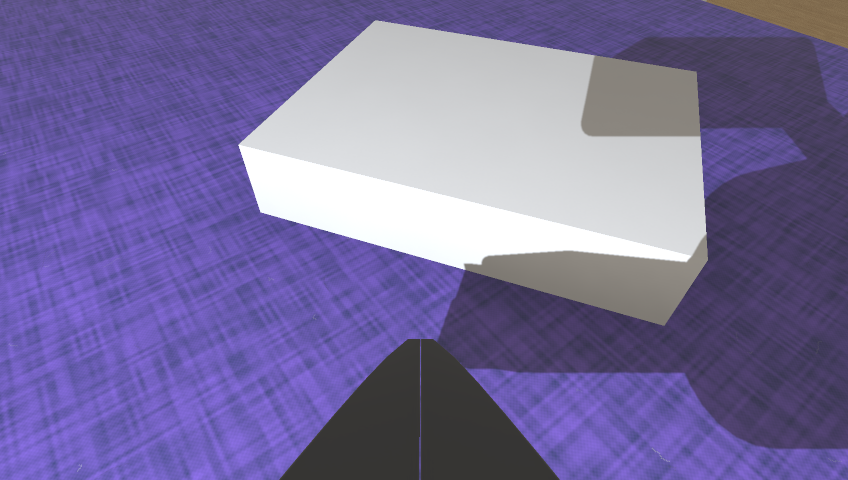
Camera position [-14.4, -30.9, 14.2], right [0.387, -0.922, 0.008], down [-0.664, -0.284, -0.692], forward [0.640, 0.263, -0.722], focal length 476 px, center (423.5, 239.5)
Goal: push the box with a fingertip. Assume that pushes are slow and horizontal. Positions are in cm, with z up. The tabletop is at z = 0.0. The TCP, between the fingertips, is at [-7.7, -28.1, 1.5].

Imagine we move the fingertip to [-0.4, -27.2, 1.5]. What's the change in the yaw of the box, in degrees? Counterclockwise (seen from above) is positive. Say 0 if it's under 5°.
0
